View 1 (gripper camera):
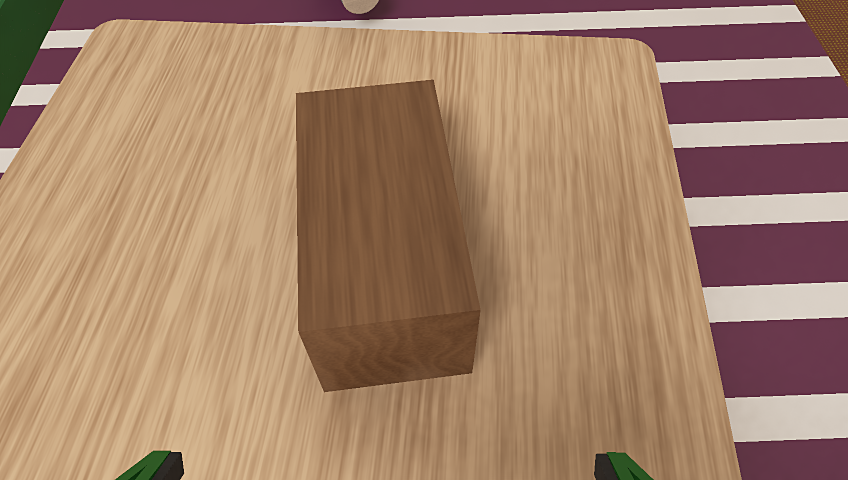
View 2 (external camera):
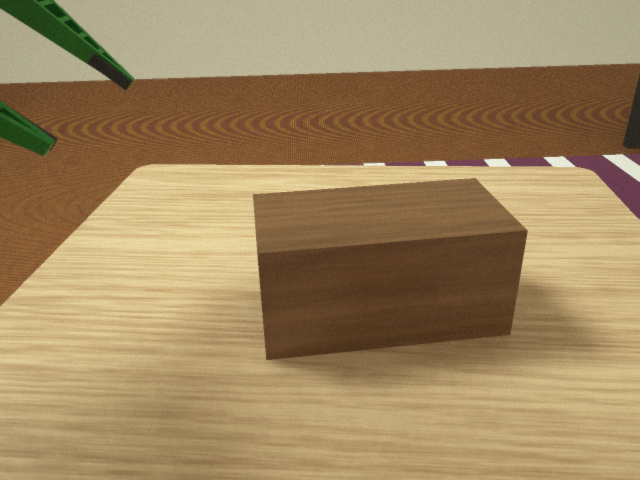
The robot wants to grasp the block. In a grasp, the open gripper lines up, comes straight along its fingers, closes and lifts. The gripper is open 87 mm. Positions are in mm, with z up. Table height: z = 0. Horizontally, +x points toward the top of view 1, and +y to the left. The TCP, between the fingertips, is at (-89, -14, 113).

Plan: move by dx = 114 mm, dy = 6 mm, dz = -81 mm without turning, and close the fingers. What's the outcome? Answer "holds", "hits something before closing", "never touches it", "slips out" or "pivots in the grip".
holds

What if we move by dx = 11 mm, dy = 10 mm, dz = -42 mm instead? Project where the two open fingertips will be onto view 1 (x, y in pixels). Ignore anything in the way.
(207, 461) and (517, 462)

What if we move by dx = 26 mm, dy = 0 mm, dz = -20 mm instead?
(232, 378) and (561, 379)

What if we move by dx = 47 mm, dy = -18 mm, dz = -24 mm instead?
(311, 316) and (612, 316)

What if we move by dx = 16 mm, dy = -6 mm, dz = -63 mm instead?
(284, 459) and (562, 460)
